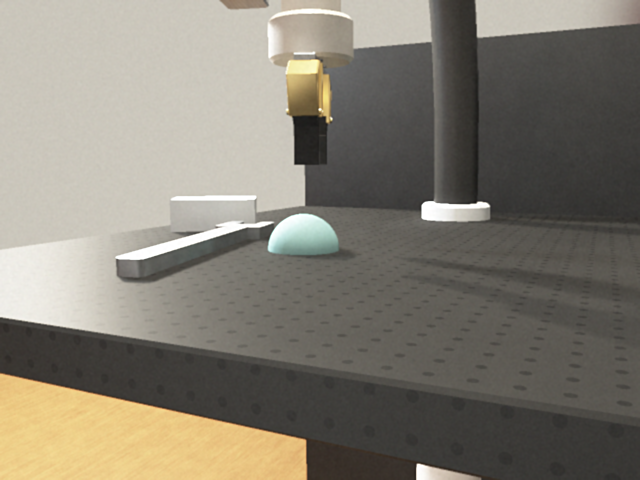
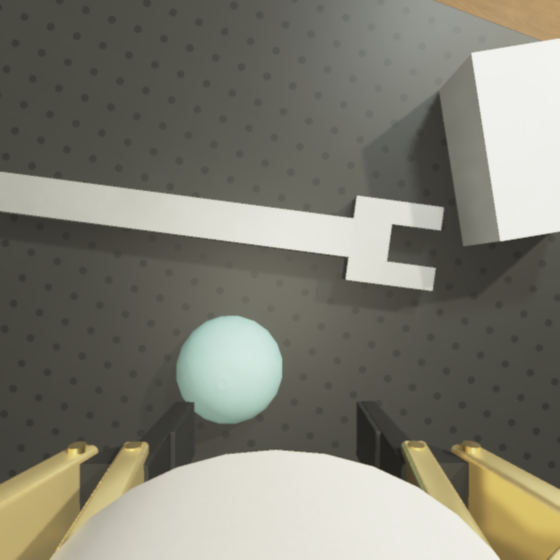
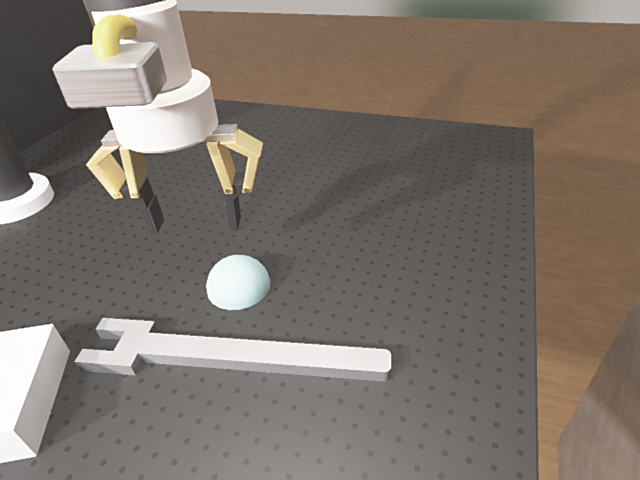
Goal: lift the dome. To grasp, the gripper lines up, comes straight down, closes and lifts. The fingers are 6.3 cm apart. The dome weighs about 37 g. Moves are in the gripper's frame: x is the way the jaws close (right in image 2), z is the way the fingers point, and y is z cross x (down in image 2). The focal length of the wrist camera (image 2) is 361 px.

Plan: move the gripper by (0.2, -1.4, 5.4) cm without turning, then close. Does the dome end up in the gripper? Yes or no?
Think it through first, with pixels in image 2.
Open fingertips: (220, 359) and (337, 359)
Their height above the table: 2.0 cm
Way in: a finger hits the dome at (216, 382).
Answer: No

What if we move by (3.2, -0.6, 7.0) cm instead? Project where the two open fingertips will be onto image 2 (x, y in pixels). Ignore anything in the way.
(276, 367) and (383, 367)

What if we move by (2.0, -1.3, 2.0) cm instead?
(250, 380) and (391, 380)

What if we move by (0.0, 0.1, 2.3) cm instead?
(206, 409) and (344, 409)

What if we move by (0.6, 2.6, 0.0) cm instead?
(211, 495) and (372, 494)
